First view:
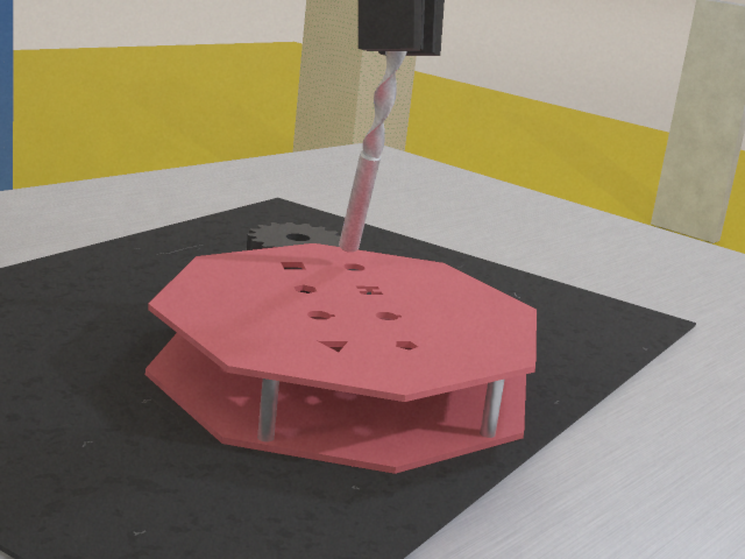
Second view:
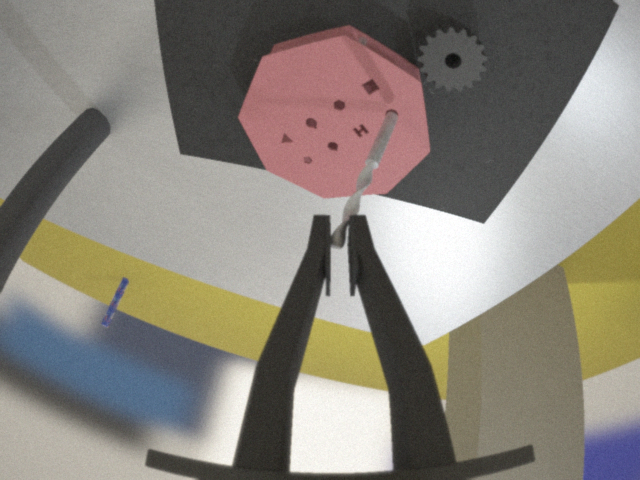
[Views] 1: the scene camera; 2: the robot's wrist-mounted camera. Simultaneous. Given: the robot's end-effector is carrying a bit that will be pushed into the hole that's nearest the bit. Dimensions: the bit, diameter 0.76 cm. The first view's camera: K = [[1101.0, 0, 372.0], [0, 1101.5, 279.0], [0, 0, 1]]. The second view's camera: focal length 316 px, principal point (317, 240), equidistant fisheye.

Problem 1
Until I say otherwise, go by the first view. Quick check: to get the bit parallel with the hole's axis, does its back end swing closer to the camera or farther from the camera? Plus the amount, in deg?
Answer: 17.6° farther

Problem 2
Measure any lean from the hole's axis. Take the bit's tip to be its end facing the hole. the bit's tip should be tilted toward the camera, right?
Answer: yes

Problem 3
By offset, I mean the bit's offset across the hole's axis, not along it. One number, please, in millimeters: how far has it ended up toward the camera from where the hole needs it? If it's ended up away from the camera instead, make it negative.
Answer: -1.6 mm

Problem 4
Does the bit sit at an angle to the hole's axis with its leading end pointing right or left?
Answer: Left

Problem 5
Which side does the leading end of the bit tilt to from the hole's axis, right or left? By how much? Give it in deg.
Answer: 5.9° left
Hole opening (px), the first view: (354, 267)
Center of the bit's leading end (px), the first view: (348, 247)
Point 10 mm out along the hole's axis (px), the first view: (356, 242)
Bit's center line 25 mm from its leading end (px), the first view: (361, 192)
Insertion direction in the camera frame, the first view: [-0.11, 0.94, 0.33]
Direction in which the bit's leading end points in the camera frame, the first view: [-0.20, 0.78, 0.60]
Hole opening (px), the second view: (391, 114)
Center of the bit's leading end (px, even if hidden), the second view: (392, 115)
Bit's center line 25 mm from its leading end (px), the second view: (380, 143)
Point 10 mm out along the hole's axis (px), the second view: (391, 122)
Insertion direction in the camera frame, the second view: [0.19, -0.79, 0.58]
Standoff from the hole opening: 7.0 mm
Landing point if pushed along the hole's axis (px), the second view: (392, 110)
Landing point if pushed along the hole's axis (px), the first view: (346, 265)
